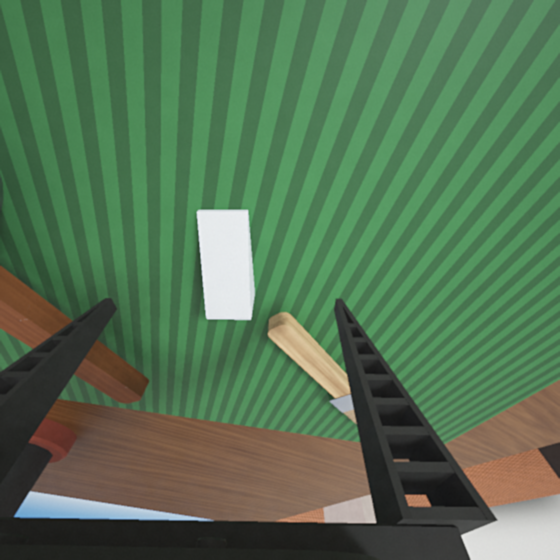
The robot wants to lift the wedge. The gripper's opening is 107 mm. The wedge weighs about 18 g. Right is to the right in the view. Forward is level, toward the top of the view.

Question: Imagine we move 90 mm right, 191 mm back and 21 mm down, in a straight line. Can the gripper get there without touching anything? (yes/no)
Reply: yes

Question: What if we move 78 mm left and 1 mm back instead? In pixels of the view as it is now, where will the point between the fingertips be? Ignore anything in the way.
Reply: (66, 304)

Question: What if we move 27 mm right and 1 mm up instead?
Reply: (278, 306)
